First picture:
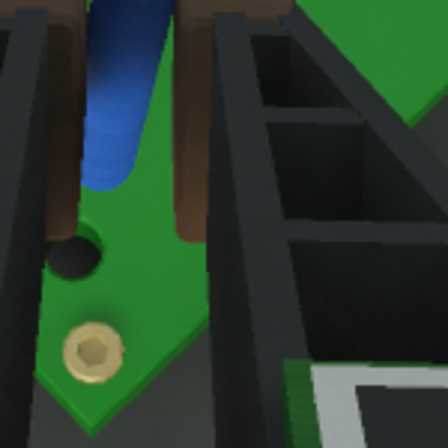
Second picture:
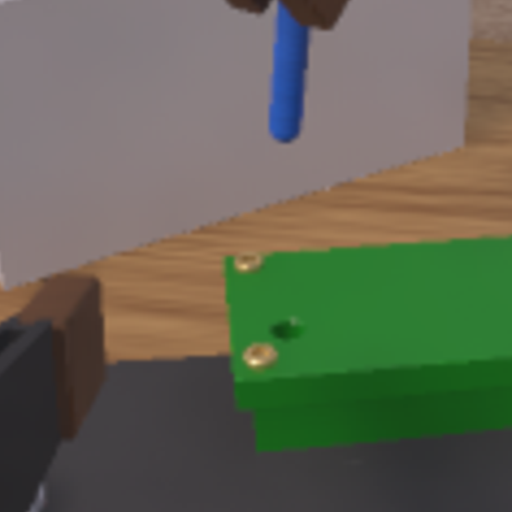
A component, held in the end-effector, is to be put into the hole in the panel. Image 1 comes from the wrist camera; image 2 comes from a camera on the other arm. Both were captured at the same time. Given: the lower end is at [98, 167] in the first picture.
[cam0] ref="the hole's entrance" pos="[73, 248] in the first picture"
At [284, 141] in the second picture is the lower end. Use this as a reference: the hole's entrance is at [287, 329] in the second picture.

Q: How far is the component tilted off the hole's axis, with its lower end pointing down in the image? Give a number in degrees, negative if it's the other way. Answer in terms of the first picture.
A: 3.5
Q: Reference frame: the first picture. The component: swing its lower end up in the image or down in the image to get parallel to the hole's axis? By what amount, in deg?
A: 3.5° up
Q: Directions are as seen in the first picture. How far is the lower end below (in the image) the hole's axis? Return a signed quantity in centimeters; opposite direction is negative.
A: 0.31
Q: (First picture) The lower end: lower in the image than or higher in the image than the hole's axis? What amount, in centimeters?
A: 0.31 cm lower
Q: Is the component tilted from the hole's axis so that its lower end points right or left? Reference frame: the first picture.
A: left
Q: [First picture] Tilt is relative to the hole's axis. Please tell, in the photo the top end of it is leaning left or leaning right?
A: right
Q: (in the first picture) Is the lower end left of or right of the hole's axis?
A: right
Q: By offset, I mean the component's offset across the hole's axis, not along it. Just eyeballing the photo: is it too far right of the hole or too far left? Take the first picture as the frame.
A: It's too far right.
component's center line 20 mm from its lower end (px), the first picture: [115, 84]
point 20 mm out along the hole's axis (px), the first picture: [69, 202]
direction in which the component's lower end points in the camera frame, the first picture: [-0.06, 0.44, 0.90]
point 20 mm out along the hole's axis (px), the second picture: [284, 245]
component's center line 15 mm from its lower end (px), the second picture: [290, 63]
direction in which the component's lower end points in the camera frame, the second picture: [-0.09, 0.84, 0.53]
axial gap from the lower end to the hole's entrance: 4.44 cm
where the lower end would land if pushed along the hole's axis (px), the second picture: [290, 341]
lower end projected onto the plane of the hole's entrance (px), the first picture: [101, 276]
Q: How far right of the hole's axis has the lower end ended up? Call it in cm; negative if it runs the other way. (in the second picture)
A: 0.05
